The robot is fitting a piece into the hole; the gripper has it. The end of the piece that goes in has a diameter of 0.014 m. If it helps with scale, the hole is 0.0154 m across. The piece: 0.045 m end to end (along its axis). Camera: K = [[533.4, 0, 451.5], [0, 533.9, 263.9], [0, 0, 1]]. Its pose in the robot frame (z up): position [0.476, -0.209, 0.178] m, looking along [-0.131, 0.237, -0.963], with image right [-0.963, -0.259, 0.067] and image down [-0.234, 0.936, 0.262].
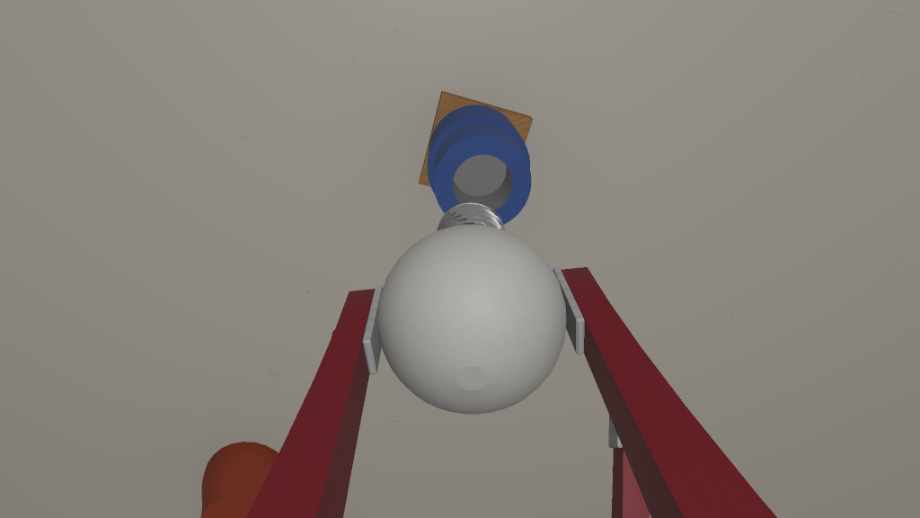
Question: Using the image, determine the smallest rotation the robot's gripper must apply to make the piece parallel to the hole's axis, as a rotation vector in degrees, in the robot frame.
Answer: [4, -2, 0]

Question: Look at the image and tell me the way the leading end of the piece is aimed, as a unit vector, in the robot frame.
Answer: [-0.03, -0.24, -0.97]

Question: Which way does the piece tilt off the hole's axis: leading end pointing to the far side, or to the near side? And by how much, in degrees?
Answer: 2° to the near side

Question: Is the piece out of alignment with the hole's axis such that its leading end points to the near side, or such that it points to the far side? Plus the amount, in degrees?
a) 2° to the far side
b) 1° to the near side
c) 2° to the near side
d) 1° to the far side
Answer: c

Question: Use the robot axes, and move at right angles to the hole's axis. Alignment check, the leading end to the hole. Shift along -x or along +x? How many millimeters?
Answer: 4 mm -x

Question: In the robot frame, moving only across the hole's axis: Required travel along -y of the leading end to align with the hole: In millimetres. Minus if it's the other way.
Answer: 2

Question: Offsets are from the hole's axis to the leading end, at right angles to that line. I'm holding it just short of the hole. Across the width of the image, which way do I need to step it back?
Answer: To the right.

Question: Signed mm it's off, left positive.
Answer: 5 mm

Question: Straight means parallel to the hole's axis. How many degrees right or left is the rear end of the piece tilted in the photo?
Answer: 3° left.

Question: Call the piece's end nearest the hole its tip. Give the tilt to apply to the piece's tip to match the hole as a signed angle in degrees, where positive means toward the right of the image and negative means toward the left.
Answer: -3°

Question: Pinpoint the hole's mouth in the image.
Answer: [482, 184]

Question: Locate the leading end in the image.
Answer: [470, 232]

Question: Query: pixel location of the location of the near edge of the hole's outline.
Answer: [477, 155]

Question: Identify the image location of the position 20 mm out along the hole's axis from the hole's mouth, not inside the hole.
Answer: [489, 210]

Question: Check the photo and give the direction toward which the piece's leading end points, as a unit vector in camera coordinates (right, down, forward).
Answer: [0.03, -0.47, 0.88]

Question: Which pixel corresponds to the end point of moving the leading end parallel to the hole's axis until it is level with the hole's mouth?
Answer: [464, 186]
